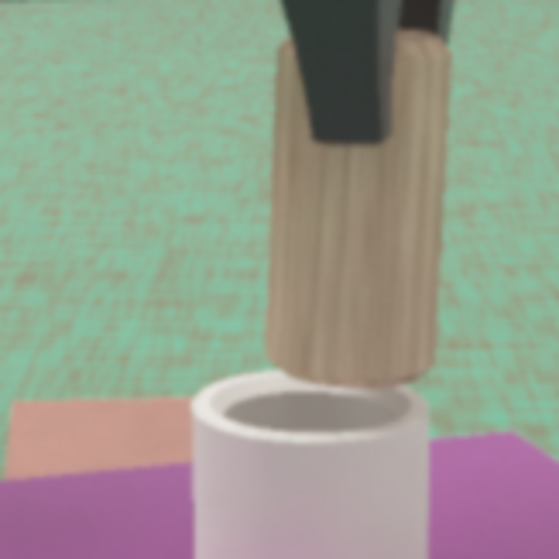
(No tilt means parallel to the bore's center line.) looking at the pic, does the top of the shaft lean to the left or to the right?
right
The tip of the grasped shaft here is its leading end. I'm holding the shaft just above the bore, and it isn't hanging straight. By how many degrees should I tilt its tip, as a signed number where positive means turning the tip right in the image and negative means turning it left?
3°
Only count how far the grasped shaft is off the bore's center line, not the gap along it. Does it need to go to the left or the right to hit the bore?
left
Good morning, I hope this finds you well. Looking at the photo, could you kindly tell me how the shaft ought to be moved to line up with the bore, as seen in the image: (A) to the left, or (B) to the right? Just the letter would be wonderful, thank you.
A
